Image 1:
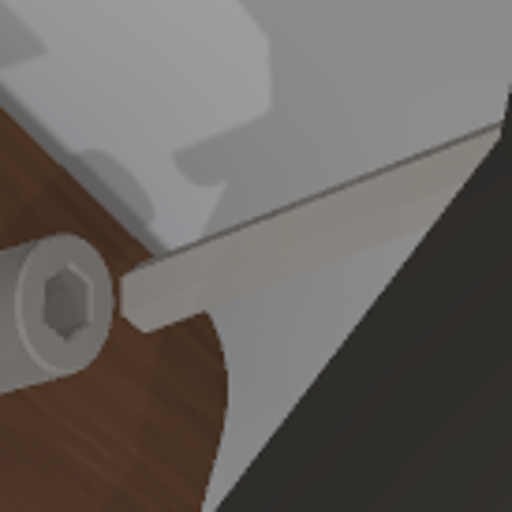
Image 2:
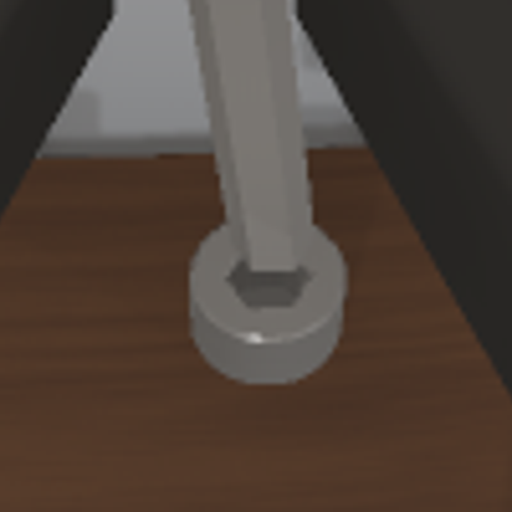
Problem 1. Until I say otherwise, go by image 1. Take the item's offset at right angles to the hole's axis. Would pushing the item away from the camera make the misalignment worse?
No
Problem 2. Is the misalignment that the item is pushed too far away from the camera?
No
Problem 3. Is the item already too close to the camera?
Yes
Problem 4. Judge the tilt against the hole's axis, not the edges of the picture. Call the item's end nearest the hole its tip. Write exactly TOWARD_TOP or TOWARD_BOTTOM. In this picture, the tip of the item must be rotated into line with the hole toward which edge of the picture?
TOWARD_TOP
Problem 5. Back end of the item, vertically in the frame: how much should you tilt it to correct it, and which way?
4°, down
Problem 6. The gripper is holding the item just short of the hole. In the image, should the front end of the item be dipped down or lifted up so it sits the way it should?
up
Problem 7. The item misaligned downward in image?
Yes
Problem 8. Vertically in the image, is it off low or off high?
Low
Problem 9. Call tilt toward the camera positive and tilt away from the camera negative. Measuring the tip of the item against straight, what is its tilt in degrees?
-4°
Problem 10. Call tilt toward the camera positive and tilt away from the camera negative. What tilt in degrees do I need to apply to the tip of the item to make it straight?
+4°
